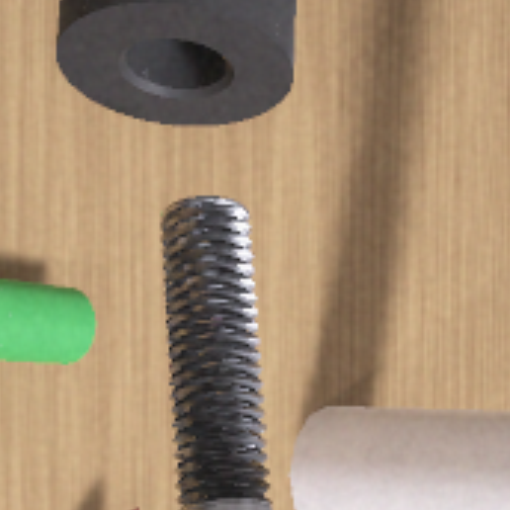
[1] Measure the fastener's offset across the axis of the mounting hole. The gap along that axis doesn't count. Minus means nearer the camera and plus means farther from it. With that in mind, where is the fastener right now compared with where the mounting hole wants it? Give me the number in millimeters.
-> +3.2 mm
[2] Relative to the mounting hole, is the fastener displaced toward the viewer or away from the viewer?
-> Away from the viewer
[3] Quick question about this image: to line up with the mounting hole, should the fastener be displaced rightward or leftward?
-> It should be displaced leftward.
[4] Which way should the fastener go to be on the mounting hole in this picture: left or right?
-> left
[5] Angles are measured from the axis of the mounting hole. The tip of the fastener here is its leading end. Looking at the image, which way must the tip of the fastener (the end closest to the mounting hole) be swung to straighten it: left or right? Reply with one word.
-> right
